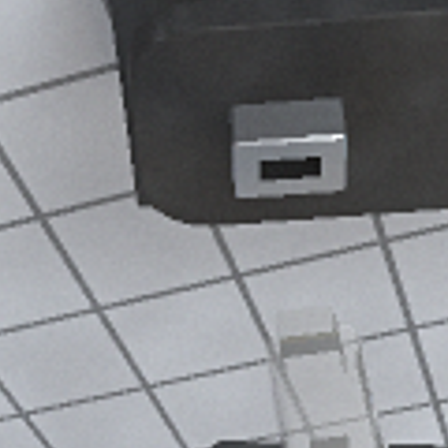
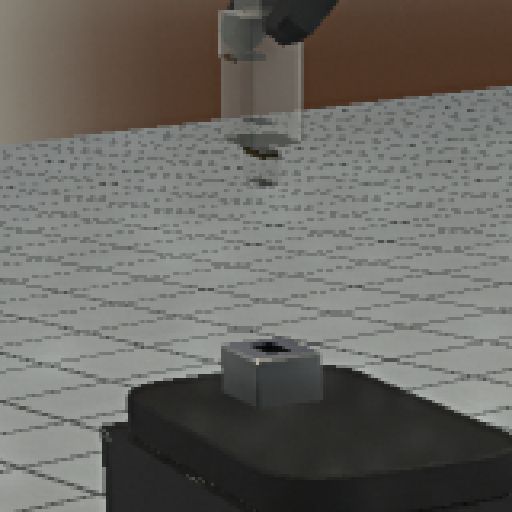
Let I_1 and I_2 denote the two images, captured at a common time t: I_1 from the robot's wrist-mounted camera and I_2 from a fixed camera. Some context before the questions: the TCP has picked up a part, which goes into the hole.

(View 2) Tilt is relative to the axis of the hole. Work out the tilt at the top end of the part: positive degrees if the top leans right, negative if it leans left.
+2°
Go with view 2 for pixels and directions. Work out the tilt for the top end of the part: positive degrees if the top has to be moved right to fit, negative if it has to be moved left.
-2°
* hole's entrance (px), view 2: (270, 348)
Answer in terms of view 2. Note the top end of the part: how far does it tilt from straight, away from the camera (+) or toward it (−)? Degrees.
-4°
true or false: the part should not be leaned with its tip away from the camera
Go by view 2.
true
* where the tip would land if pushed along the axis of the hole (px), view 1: (288, 169)
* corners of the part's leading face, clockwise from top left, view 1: (274, 312), (333, 304), (332, 319), (275, 326)
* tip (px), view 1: (304, 315)
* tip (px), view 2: (261, 182)
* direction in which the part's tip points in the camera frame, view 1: [-0.11, -0.81, 0.57]
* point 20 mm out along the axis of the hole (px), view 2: (264, 225)
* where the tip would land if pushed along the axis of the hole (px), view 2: (269, 347)
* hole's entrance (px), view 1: (290, 169)
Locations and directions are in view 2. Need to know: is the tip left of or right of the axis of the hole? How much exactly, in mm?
left, 0.2 mm
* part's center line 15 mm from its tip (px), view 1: (322, 405)
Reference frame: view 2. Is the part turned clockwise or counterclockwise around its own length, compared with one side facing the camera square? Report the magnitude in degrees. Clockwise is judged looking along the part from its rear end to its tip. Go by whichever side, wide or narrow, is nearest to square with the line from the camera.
Hard to tell from this view: somewhere between 9° counterclockwise and 40° counterclockwise. A closer look or another angle would help.
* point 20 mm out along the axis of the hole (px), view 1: (301, 274)
